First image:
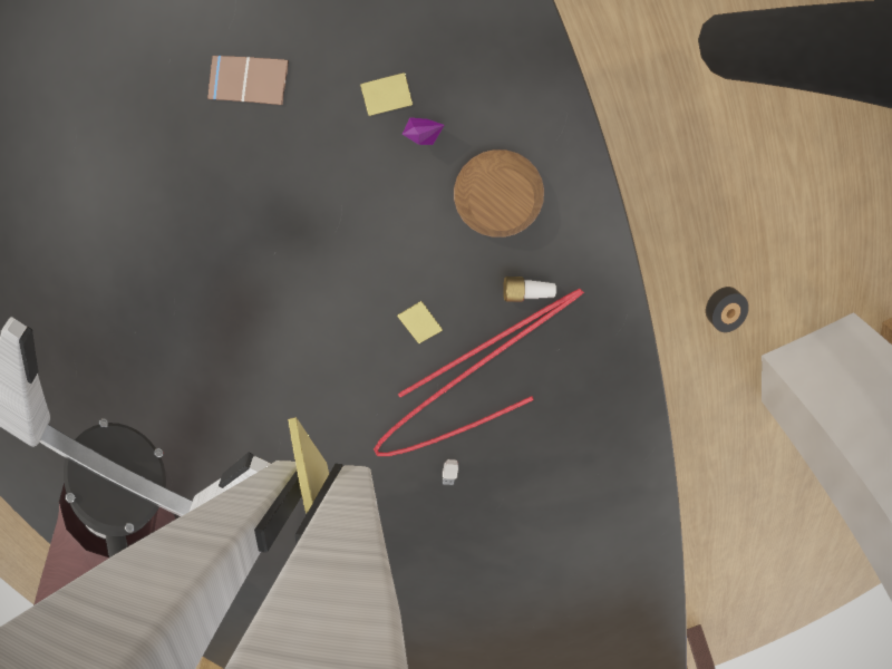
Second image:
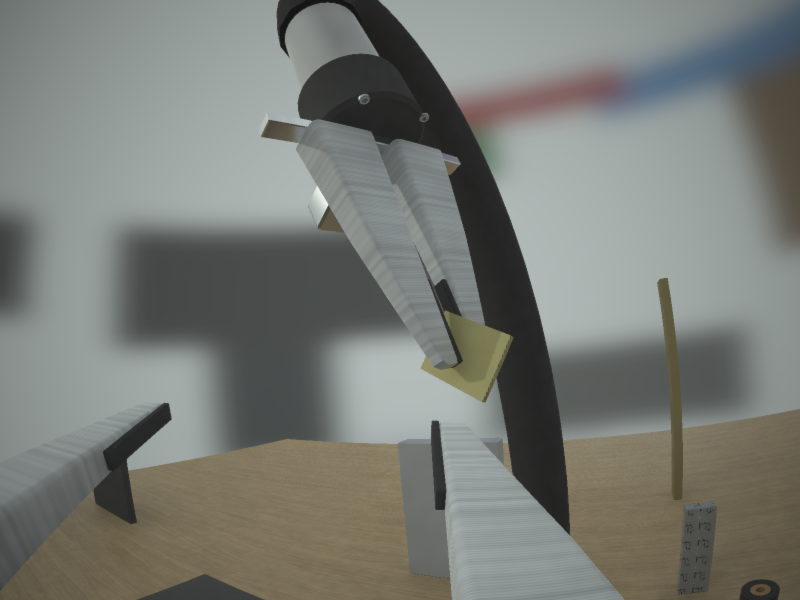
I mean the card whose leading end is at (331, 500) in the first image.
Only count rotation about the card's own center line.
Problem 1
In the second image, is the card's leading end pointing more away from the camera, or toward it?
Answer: Toward
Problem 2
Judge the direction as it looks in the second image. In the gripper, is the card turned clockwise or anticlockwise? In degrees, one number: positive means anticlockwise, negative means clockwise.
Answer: -20
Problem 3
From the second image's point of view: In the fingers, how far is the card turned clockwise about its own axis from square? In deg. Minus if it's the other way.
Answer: +20
